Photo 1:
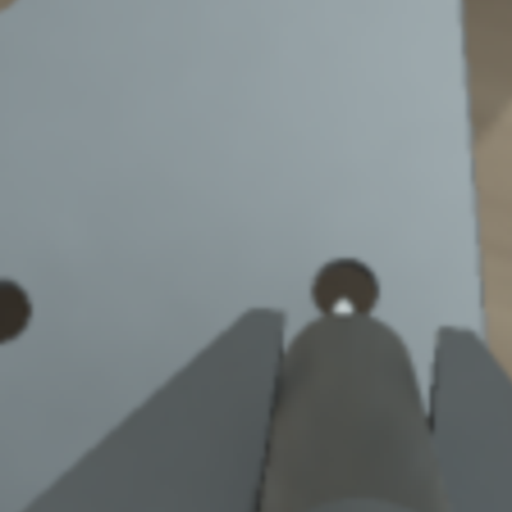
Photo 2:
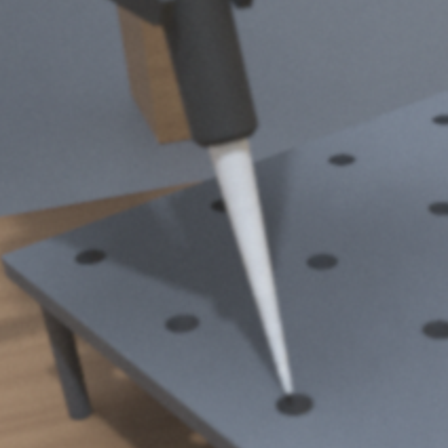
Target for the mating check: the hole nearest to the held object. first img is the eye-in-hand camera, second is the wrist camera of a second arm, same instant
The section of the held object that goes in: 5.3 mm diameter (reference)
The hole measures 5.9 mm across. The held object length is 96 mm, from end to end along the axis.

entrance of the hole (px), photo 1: x=345, y=290
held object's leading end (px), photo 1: x=343, y=307
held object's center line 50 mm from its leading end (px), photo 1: x=348, y=411
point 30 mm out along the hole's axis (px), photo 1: x=350, y=215
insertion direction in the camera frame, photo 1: [-0.10, 0.17, 0.98]
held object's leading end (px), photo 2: x=288, y=391
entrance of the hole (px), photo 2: x=294, y=404
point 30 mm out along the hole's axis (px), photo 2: x=281, y=218
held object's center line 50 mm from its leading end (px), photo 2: x=200, y=30
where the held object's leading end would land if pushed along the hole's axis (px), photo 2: x=289, y=398
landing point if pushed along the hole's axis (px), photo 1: x=343, y=310
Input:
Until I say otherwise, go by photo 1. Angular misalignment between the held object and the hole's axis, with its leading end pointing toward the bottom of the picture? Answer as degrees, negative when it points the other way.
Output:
-17
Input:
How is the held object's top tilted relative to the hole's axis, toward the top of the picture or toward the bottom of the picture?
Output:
down
